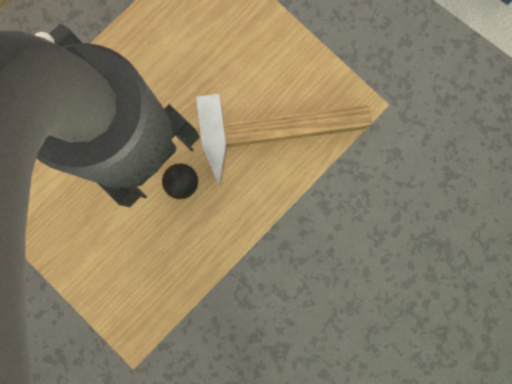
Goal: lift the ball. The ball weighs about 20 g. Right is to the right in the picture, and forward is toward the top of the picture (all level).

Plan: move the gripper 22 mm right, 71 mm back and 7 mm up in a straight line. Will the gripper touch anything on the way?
No
